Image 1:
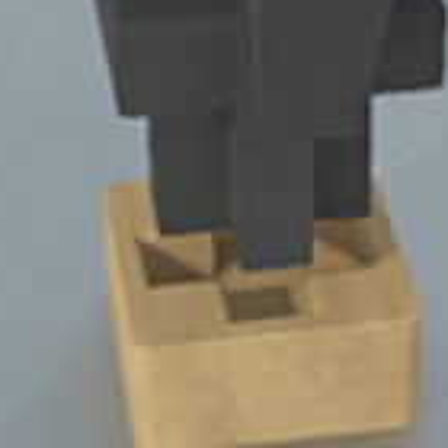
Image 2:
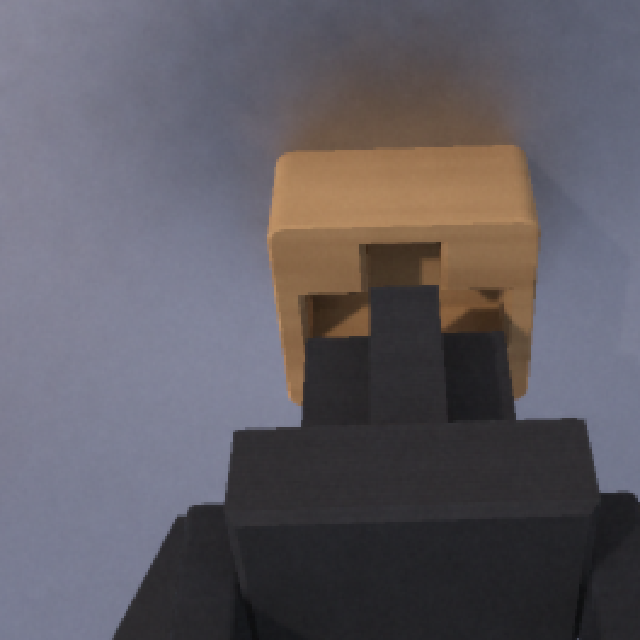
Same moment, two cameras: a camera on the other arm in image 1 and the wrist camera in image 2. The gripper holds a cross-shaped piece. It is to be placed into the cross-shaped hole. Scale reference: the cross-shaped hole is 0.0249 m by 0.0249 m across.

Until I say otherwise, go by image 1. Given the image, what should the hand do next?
It's lined up and straight, so push it straight in.
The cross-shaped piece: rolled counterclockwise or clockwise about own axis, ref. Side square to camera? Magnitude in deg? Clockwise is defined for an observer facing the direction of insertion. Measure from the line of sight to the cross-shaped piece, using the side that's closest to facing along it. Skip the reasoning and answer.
counterclockwise, 9°
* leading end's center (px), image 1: (260, 207)
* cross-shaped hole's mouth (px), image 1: (256, 248)
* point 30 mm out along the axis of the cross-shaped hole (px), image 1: (253, 20)
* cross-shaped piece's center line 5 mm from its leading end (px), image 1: (259, 170)
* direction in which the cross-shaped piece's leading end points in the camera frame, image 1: [-0.02, 0.80, 0.59]
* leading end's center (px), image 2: (406, 357)
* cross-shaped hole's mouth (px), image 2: (406, 321)
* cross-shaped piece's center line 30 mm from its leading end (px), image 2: (414, 574)
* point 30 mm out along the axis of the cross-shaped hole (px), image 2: (412, 523)
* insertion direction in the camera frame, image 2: [-0.02, -0.64, 0.77]
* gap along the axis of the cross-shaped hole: 5.7 mm
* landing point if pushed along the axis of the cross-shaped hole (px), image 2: (405, 324)
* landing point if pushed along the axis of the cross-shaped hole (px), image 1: (260, 248)
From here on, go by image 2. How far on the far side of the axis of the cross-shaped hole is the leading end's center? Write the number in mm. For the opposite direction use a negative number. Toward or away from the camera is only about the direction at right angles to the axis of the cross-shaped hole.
0.4
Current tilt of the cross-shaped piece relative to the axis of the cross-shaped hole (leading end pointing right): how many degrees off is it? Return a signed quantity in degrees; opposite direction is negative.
0
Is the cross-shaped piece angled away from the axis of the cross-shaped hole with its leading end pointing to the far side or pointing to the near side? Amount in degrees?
0°
